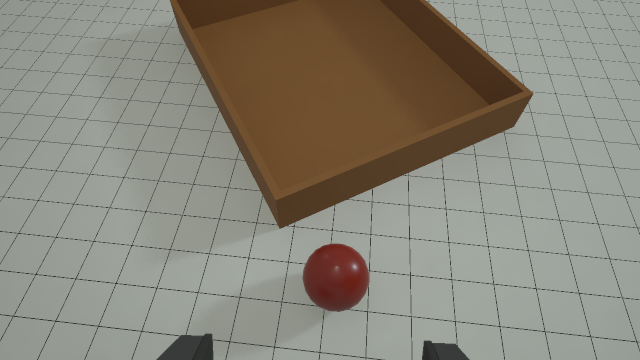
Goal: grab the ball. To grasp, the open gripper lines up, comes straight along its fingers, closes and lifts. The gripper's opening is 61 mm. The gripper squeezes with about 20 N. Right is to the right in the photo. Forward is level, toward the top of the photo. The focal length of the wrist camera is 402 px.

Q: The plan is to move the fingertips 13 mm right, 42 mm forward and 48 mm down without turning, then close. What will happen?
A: It's held firmly, and lifts cleanly.

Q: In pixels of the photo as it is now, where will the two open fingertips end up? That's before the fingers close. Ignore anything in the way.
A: (279, 274) and (414, 278)

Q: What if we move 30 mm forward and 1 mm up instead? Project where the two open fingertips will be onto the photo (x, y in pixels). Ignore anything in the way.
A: (226, 254) and (409, 259)
